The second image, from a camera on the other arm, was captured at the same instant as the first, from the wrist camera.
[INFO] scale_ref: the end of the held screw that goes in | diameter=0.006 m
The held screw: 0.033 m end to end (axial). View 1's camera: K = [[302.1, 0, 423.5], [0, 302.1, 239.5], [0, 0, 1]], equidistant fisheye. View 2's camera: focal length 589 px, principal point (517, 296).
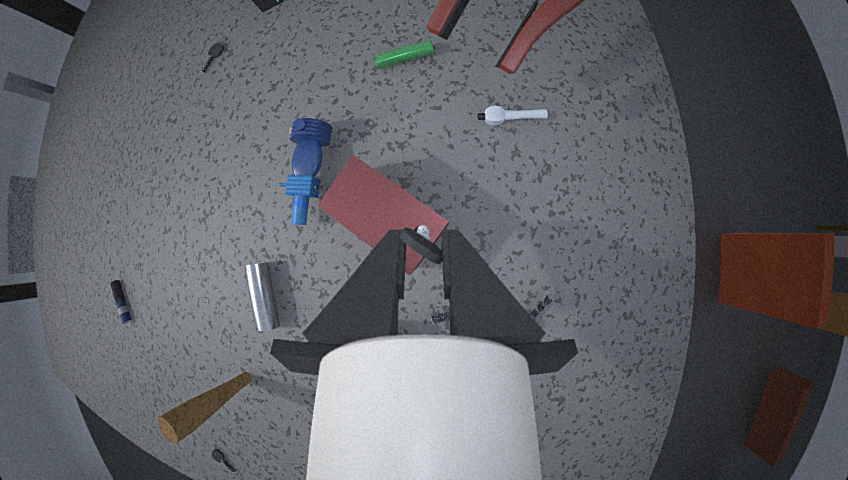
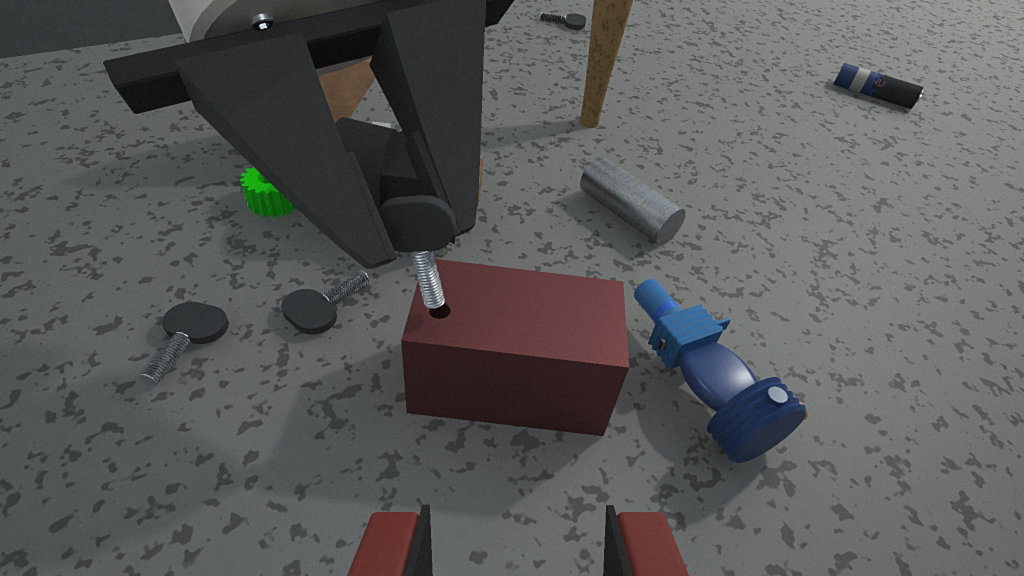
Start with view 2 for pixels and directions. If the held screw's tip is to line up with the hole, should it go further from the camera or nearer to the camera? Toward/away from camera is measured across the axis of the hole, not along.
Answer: Further

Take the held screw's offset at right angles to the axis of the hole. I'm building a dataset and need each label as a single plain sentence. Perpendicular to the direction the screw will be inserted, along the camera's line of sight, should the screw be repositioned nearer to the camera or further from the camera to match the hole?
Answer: It should be repositioned further from the camera.

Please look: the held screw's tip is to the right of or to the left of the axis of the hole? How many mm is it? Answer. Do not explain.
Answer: Left, 1.3 mm

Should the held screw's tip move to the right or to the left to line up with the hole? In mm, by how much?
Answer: Right, 1.3 mm

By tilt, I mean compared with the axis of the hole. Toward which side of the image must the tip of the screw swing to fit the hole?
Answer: Left

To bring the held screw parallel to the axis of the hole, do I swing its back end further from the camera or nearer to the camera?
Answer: Nearer

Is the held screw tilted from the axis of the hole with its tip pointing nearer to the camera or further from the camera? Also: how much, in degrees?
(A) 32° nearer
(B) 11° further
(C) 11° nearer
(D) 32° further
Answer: C
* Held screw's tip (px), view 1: (423, 230)
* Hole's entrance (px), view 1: (420, 232)
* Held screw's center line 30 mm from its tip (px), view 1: (422, 248)
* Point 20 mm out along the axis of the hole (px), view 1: (415, 231)
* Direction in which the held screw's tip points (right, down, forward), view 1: [0.00, -0.27, 0.96]
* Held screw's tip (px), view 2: (434, 302)
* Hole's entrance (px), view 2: (439, 310)
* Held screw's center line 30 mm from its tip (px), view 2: (411, 209)
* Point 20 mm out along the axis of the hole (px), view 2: (439, 259)
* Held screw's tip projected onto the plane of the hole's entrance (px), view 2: (434, 313)
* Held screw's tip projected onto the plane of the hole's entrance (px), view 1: (423, 230)
